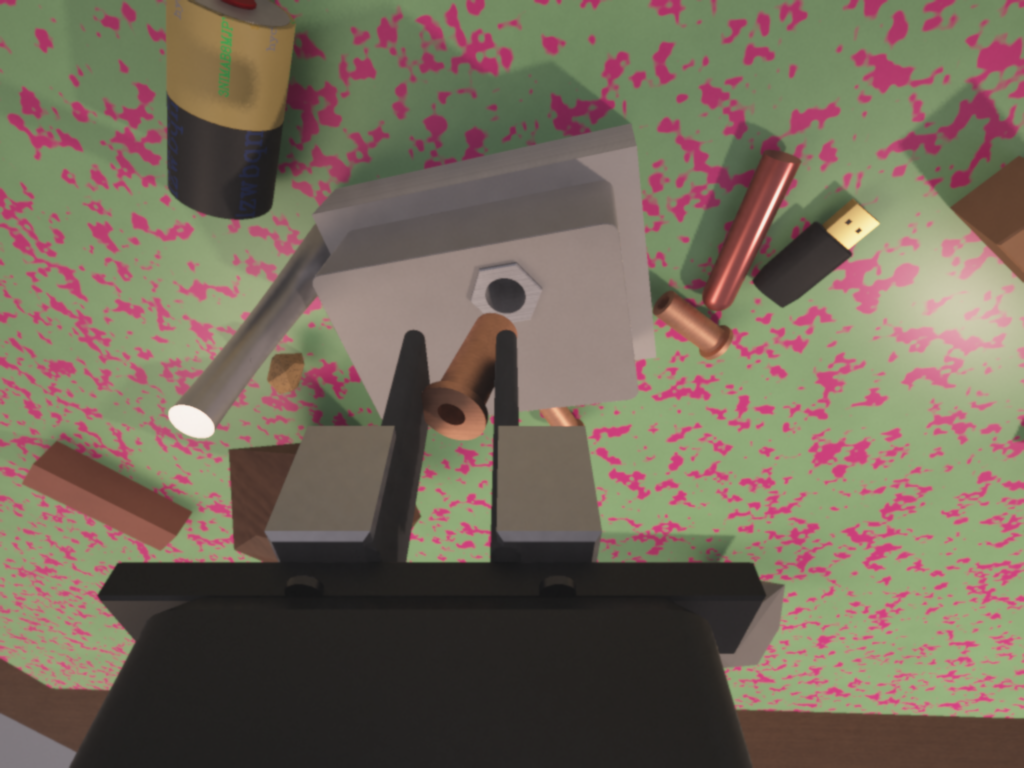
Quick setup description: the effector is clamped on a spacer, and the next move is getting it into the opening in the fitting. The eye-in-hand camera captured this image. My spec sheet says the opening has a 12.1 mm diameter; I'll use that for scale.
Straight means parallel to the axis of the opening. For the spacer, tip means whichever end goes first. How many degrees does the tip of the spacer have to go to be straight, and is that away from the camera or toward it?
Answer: 4.3°, away from the camera

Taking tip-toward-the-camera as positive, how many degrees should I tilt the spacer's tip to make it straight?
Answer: -4.3 degrees

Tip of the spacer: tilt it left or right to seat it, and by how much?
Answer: Left by 10.6°

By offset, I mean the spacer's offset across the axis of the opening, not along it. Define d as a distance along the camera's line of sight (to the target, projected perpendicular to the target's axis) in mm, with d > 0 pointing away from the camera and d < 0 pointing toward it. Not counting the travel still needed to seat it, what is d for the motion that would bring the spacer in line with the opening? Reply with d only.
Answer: 5.7

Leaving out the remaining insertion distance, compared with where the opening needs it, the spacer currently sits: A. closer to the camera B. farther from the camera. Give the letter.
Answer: A

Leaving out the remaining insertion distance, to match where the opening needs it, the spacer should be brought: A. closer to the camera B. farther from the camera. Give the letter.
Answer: B
